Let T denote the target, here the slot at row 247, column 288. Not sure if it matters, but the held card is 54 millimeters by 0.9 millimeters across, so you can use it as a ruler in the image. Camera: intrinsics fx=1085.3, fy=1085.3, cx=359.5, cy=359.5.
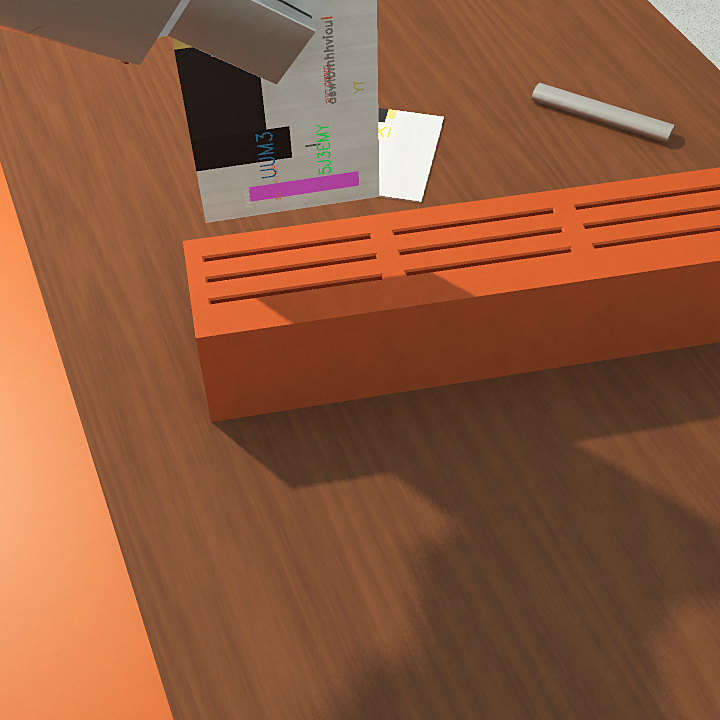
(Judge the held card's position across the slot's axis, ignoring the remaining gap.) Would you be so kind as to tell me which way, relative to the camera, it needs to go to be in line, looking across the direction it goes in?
Away from the camera
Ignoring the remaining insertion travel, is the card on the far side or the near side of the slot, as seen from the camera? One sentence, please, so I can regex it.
It is on the near side.
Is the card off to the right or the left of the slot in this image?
The right
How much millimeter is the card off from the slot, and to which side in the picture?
2.4 mm to the right
